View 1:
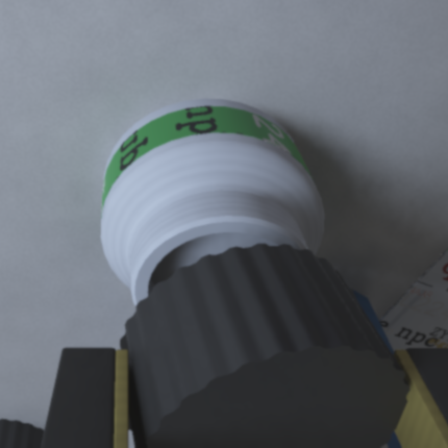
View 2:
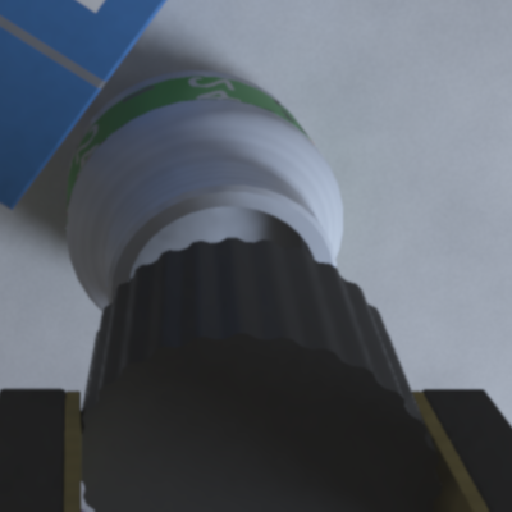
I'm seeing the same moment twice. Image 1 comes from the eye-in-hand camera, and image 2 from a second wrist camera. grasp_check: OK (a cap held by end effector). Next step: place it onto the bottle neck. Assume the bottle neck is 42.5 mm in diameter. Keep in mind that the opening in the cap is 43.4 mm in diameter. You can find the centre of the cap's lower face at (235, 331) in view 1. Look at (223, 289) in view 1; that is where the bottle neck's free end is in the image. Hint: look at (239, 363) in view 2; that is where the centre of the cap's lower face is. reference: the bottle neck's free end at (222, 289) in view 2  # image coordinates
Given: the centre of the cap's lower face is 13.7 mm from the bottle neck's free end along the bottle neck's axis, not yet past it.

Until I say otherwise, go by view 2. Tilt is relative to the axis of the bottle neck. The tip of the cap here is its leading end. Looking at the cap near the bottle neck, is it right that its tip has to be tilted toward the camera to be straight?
Yes

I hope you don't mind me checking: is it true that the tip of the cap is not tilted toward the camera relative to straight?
Yes

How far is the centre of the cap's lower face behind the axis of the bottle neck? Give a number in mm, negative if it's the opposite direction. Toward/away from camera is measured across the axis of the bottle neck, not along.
3.6

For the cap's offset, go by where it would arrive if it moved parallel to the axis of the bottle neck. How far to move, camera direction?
3.6 mm toward the camera.

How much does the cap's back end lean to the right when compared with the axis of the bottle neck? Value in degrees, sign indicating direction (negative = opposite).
-9

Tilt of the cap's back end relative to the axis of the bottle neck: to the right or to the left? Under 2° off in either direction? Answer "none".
Left
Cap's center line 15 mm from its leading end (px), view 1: (264, 405)
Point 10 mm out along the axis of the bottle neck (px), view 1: (230, 327)
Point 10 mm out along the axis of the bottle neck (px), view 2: (235, 328)
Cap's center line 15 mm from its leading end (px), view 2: (246, 442)
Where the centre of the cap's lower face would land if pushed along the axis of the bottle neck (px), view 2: (221, 306)
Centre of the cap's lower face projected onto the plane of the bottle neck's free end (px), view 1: (224, 277)

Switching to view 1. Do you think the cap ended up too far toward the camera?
Yes

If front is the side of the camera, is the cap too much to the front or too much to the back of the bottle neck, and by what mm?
Too much to the front, 3.7 mm.
